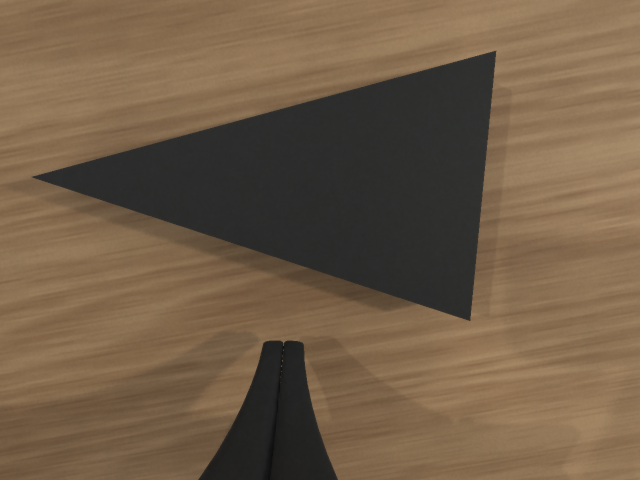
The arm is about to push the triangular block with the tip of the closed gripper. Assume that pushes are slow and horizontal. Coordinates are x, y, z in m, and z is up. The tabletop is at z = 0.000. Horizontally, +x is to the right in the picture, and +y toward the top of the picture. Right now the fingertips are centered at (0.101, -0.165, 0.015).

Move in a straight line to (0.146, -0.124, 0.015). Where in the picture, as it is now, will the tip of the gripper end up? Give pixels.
(432, 213)

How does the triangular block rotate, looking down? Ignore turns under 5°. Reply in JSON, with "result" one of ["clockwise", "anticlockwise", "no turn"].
{"result": "anticlockwise"}

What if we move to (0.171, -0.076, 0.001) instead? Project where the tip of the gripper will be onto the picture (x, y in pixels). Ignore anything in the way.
(506, 58)

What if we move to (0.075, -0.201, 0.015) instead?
(207, 448)
